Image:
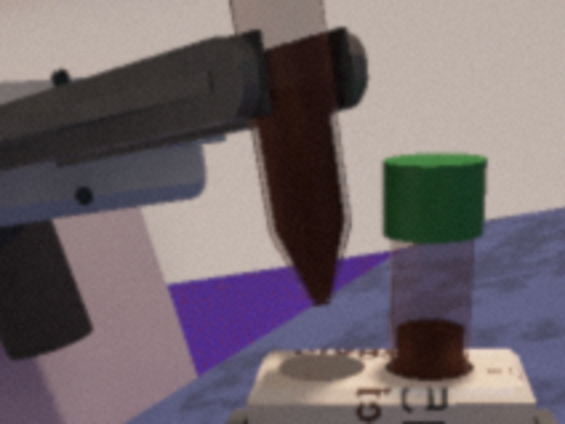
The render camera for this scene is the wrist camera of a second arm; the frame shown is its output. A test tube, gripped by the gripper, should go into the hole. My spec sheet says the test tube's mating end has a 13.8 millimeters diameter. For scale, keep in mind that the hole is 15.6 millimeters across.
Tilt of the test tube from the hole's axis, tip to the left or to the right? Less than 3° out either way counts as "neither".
right
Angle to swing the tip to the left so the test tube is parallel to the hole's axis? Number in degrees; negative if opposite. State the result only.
6.9
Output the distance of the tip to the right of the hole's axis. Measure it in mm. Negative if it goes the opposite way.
0.3
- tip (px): (321, 303)
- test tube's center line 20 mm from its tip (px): (303, 181)
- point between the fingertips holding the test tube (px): (307, 69)
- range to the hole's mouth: 16.5 cm
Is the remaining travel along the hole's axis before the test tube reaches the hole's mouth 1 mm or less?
no
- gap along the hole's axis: 11.7 mm
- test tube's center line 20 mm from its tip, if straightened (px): (318, 180)
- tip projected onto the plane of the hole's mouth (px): (323, 369)
